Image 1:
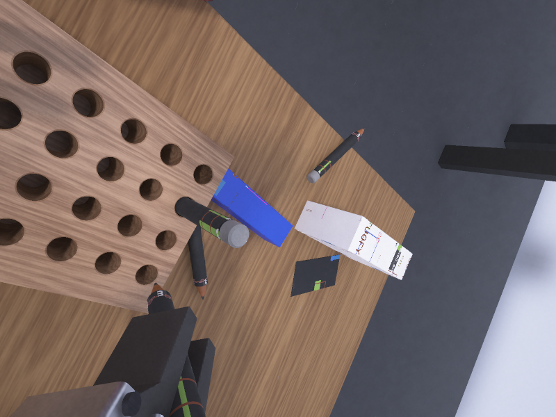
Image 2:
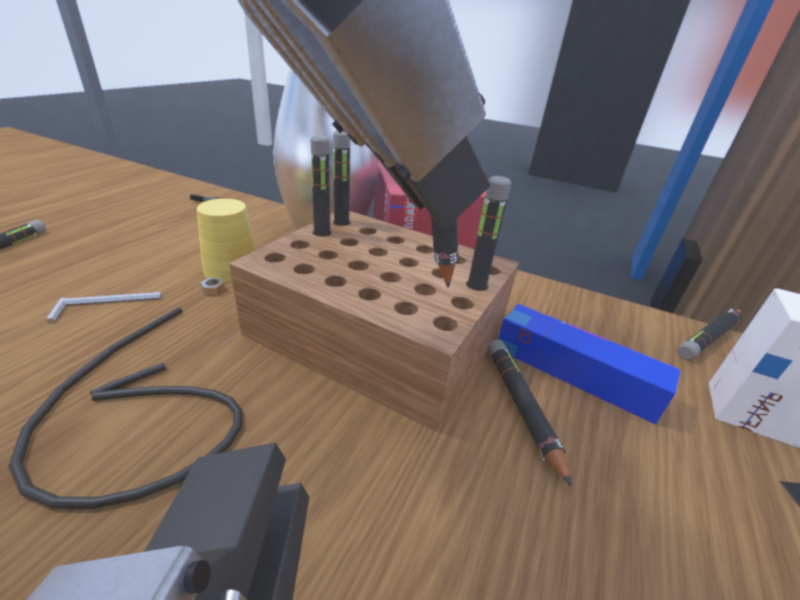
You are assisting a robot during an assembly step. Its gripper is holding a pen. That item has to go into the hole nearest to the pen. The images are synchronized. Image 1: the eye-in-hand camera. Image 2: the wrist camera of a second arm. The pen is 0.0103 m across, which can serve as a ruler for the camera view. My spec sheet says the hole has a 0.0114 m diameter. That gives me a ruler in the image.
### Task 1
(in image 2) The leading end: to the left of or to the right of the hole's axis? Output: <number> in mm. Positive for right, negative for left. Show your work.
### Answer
Leading end at [448, 287], hole at [445, 322]
Gap along the axis ≈ 17.3 mm
Pushed straight in, it lands at [442, 318]
Its miss has a component of 3.5 px left
Scale that way ≈ 2.18 px/mm
Offset = 3.5 / 2.18 = 1.6 mm
Answer: -1.6
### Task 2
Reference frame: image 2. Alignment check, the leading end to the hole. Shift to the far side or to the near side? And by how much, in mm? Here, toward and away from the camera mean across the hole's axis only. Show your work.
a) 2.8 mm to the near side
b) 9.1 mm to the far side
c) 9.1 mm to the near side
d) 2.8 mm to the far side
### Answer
Image 2: leading end at [448, 287], hole at [445, 322]
Image 1: leading end at [155, 283], hole at [147, 275]
Let g be the gap along the axis, d the offset away from image 2's camera, and s the offset to the right in image 2
s ≈ -1.6 mm
In image 2 it looks 15.6 mm out along the axis: 0.81 g + 0.58 d = 15.6
In image 1 it looks 5.7 mm out along the axis: 0.49 g - 0.65 d + 0.58 s = 5.7
Solving: g = 17.2 mm, d = 2.8 mm
Answer: a
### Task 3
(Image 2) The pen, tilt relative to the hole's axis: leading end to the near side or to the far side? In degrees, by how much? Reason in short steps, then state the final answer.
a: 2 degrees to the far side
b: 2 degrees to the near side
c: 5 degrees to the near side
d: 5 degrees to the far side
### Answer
If it were straight, the pen would be seen about 59° from end-on
It's seen about 54° from end-on
Its tail end leans 59 - 54 = 5° to the near side, so its leading end points to the far side
Answer: d
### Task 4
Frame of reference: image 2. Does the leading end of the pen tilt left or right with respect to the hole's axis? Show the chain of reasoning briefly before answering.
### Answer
Leading end at [448, 287]
20 mm back along its center line: [445, 247]
If it were straight, that would be at [455, 246]
The difference has a component of 8.9 px left
At about 2.44 px/mm, that's 8.9 / 2.44 = 3.6 mm
Its tail end leans asin(3.6 / 20) = 10° that way, so its leading end points right
Answer: Right
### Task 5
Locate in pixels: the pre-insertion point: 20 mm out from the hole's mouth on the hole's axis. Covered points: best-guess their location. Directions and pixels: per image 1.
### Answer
[159, 290]
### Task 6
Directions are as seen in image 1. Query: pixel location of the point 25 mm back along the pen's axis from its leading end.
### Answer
[162, 313]
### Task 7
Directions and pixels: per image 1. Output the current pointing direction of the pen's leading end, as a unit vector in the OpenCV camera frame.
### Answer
[-0.45, -0.29, 0.84]
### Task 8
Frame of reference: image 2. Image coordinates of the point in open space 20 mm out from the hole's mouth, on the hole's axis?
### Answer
[452, 285]
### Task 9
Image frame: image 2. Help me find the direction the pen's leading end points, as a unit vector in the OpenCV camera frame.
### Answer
[0.12, 0.78, 0.61]
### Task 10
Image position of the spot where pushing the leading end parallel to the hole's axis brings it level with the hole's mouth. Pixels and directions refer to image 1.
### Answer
[145, 270]
